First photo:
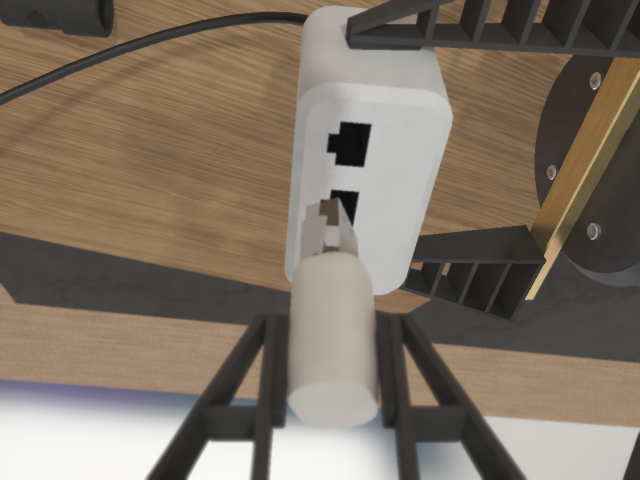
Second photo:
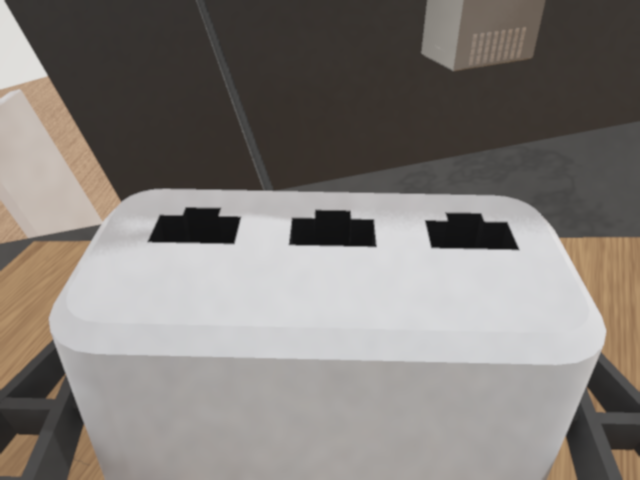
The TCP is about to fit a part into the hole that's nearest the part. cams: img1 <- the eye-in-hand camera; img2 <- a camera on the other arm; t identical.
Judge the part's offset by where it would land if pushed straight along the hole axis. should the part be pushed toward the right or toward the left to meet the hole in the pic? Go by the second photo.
toward the right
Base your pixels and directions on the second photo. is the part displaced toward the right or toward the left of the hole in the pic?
toward the left
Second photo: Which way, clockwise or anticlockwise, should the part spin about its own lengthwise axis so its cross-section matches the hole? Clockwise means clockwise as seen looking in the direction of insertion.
clockwise
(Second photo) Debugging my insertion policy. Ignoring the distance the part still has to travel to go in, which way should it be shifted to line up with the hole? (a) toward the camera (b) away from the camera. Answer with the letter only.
a
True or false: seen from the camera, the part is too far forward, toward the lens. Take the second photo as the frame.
False
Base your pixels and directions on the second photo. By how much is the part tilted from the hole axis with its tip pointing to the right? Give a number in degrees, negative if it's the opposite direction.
0
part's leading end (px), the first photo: (332, 221)
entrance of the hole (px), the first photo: (352, 145)
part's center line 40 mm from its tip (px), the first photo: (333, 406)
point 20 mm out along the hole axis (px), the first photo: (355, 204)
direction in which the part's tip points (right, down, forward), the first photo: [0.01, -0.70, 0.71]
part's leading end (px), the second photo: (476, 57)
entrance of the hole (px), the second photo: (470, 234)
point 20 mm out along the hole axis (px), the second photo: (497, 97)
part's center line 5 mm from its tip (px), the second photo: (483, 14)
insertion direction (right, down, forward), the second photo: [-0.01, 0.81, 0.58]
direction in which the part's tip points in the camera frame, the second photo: [-0.01, 0.81, 0.58]
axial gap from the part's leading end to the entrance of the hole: 23.3 mm
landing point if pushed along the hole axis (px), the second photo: (449, 216)
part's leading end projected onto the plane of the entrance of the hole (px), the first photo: (331, 151)
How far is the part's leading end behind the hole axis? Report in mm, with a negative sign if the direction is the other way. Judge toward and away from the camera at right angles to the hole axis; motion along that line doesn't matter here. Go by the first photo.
1.6
